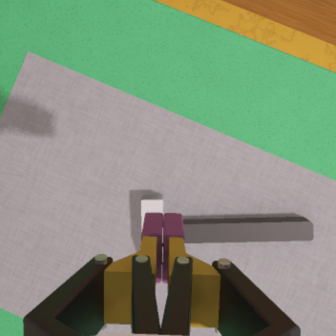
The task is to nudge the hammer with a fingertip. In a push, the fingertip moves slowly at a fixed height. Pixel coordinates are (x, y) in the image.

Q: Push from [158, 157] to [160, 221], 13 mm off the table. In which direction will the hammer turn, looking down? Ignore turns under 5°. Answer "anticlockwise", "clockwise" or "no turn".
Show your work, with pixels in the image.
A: In the image, it goes mostly down.
The center of mass is at [162, 229].
The push's line passes through the center of mass.
Pushing down, through the center of mass, slides it with almost no turn.
Answer: no turn
